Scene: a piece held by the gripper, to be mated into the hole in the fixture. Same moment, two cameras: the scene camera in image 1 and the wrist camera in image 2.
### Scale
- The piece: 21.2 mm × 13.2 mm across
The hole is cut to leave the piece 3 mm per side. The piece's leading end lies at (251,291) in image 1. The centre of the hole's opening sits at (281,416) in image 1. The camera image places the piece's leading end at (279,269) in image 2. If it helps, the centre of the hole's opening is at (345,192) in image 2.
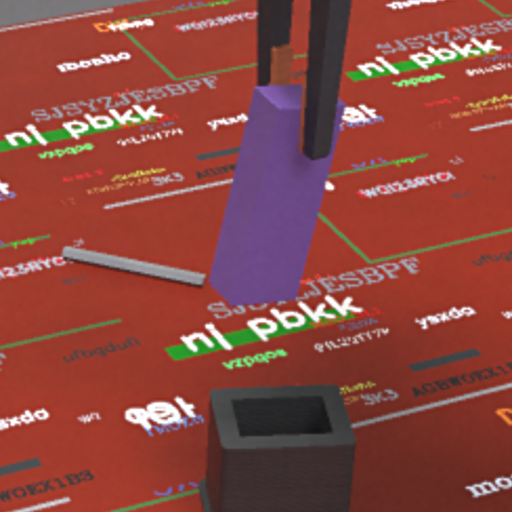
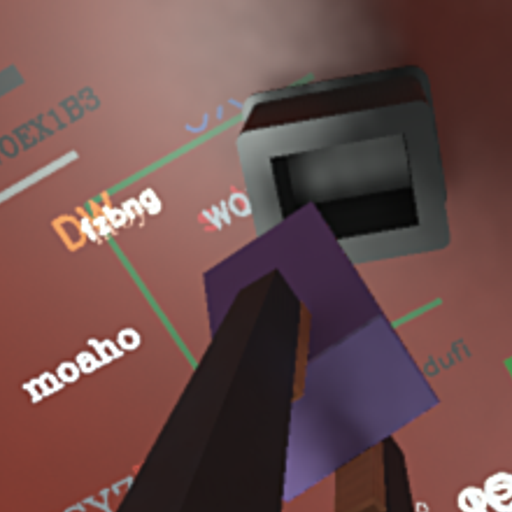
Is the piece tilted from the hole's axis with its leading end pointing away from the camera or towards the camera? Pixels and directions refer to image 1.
towards

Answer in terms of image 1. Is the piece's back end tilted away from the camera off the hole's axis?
yes

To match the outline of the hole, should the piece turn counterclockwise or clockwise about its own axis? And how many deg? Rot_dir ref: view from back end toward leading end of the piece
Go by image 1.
clockwise, 22 deg

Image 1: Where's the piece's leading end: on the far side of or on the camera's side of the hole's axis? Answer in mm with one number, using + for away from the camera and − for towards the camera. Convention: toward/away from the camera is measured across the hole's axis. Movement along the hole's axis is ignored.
-2.2

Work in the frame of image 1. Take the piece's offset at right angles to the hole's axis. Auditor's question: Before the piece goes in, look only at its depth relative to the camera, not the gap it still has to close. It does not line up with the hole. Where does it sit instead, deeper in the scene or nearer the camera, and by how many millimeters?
Nearer the camera, 2.2 mm

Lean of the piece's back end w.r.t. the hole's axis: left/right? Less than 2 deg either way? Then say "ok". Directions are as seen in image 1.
right

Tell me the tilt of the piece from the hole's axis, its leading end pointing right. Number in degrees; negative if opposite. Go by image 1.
-9
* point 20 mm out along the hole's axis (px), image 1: (285,358)
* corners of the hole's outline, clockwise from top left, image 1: (230,399), (322,395), (333,433), (239,436)
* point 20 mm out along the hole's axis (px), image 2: (344,219)
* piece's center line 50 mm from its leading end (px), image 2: (320,376)
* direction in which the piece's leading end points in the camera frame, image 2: [-0.18, -0.31, 0.93]
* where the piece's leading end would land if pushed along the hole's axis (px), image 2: (292,202)
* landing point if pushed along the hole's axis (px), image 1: (244,417)

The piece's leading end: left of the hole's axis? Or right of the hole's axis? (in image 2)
left

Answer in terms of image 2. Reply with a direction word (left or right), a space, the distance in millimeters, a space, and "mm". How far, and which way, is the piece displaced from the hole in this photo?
left 10.7 mm
